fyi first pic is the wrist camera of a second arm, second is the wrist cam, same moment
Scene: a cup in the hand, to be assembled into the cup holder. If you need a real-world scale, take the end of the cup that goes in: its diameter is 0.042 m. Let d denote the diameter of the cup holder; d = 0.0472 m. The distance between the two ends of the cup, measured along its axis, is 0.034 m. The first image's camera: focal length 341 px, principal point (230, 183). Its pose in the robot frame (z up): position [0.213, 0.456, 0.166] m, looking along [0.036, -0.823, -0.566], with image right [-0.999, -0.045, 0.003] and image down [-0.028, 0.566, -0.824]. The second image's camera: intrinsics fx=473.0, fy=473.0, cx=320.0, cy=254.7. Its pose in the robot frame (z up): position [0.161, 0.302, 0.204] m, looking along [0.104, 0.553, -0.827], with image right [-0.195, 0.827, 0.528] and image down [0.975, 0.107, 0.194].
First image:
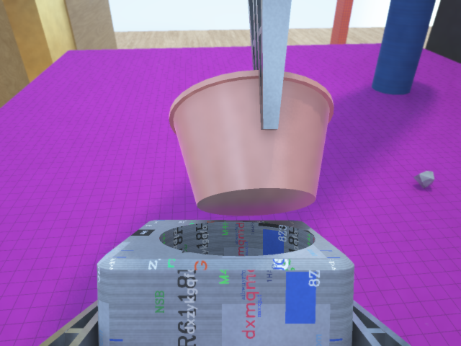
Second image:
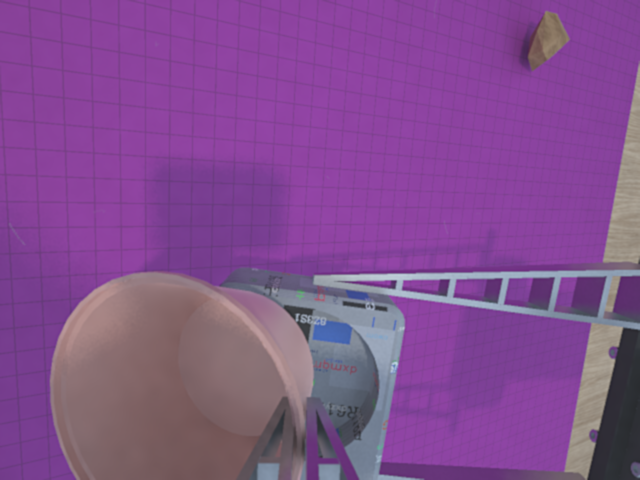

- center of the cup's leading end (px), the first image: (255, 204)
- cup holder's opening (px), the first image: (236, 235)
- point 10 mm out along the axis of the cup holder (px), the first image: (237, 202)
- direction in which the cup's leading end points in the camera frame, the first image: [0.04, 0.96, -0.29]
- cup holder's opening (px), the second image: (299, 386)
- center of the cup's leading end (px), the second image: (241, 364)
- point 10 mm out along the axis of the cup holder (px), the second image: (299, 401)
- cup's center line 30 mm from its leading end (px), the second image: (175, 411)
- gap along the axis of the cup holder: 7.5 mm
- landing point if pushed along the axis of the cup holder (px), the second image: (245, 355)
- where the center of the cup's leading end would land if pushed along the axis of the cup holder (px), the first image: (255, 224)
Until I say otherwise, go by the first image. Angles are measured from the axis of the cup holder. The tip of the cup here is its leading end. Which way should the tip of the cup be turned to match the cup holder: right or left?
Left
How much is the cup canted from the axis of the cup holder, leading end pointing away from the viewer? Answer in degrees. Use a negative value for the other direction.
-20
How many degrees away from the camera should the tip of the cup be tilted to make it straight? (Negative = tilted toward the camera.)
20°
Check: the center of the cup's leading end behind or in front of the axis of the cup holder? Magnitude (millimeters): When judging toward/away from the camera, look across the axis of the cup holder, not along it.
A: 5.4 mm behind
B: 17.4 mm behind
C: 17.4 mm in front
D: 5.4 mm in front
B
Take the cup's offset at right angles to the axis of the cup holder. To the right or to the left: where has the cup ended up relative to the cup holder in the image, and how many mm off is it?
To the right, 6.1 mm
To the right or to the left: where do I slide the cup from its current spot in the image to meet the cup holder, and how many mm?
To the left, 6.1 mm
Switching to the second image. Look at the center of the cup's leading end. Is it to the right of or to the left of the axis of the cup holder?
left
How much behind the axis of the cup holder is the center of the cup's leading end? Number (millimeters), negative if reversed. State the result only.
-6.3
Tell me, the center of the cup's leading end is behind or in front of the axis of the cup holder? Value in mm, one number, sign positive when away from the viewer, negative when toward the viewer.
-6.3
